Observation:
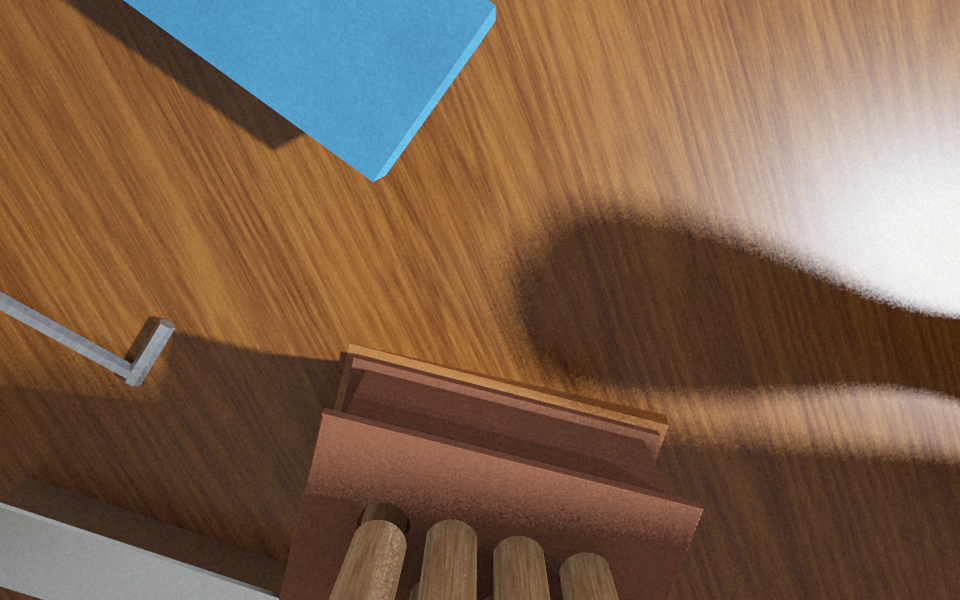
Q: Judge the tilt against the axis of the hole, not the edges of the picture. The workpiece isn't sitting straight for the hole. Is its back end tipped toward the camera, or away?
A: Toward
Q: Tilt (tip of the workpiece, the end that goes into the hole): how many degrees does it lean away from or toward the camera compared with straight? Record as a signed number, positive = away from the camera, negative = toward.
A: 2.9°
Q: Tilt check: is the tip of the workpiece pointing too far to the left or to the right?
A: right
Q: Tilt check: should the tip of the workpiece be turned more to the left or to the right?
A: left
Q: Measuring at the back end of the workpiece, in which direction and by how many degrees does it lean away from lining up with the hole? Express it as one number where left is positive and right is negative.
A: +1.7°
